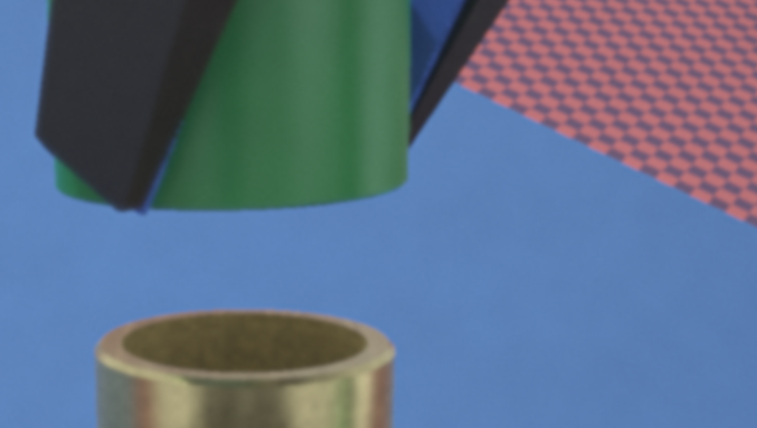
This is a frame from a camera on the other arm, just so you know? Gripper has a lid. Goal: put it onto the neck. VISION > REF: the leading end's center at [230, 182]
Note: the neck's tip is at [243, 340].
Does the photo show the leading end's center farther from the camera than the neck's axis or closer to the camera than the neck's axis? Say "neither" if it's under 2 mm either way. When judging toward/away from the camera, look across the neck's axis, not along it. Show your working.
Leading end at [230, 182], neck at [243, 340]
Gap along the axis ≈ 17.2 mm
Pushed straight on, it lands at [230, 347]
Its miss has a component of 6.6 px closer to the camera
Scale that way ≈ 2.33 px/mm
Offset = 6.6 / 2.33 = 2.8 mm
So: closer
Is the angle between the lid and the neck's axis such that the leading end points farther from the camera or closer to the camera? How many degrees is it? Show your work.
If it were straight, the lid would be seen about 82° from end-on
It's seen about 82° from end-on
Its rear end leans 82 - 82 = 0°
So: 0°
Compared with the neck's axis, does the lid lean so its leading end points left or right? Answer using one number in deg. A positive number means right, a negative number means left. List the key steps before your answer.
Leading end at [230, 182]
10 mm back along its center line: [228, 82]
If it were straight, that would be at [230, 81]
The difference has a component of 1.3 px left
At about 10.08 px/mm, that's 1.3 / 10.08 = 0.1 mm
Its rear end leans asin(0.1 / 10) = 1° that way, so its leading end points right
So: 1
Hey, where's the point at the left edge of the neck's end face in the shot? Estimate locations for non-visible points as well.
[100, 340]
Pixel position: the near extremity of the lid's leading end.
[229, 211]
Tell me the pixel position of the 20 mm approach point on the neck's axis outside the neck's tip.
[243, 151]
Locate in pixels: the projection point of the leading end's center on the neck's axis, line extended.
[243, 178]
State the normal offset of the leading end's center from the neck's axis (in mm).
3.2 mm
